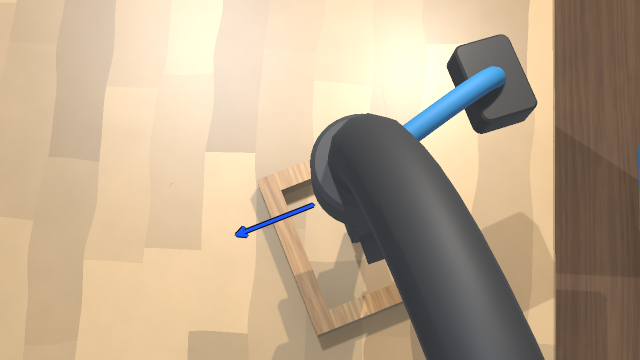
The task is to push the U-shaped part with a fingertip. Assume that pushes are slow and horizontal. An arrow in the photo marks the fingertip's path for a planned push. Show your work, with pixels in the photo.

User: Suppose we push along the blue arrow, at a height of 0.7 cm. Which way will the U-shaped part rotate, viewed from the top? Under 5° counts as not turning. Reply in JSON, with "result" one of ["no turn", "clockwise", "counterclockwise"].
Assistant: Center of mass: [330, 241]
Path: [312, 205] to [237, 234]
Looking along the push, its line passes 3.3 cm right of the center of mass.
Pushing on the right turns it counterclockwise.
Answer: {"result": "counterclockwise"}
